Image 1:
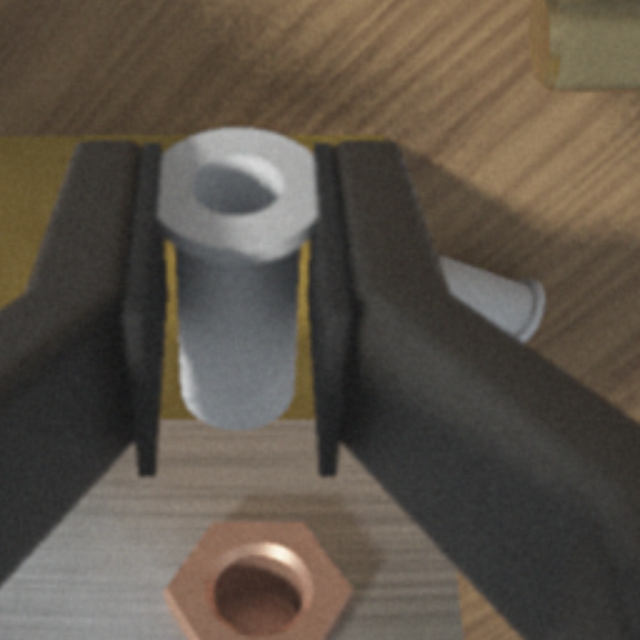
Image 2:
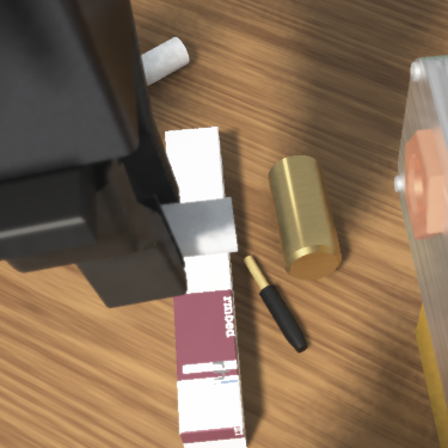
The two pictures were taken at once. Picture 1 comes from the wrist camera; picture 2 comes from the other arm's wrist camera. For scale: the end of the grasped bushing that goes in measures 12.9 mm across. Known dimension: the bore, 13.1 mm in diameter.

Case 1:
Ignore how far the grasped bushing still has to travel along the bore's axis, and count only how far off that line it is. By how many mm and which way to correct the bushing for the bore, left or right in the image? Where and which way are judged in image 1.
3.1 mm right

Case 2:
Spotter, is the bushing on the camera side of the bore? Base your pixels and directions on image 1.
No
